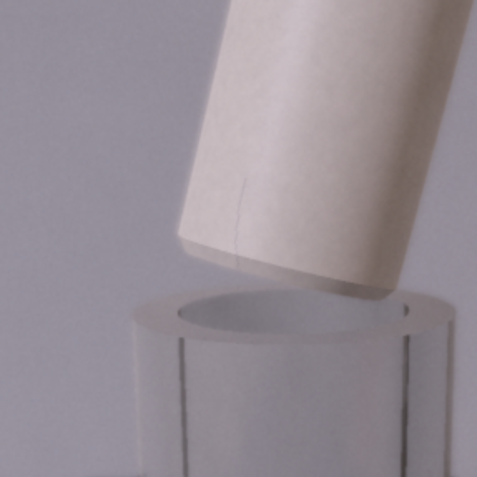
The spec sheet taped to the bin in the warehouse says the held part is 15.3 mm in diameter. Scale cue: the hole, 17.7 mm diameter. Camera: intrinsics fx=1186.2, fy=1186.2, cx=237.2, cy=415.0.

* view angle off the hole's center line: 79.0°

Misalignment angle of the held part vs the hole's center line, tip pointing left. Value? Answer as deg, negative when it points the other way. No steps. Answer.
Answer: 14.6

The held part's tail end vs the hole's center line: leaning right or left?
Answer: right
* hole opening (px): (293,309)
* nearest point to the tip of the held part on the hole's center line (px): (292,253)
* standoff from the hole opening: 4.3 mm

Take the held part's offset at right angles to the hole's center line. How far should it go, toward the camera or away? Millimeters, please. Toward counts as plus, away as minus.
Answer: -9.8 mm

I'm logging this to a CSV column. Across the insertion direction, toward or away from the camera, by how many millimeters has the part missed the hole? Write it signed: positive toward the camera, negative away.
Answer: 9.8
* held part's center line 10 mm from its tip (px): (320,127)
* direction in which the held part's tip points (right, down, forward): [-0.24, 0.95, 0.19]
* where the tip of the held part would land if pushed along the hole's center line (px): (284,337)
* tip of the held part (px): (283,275)

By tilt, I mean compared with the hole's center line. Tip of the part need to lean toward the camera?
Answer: No

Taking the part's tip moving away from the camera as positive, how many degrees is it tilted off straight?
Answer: -5.4°
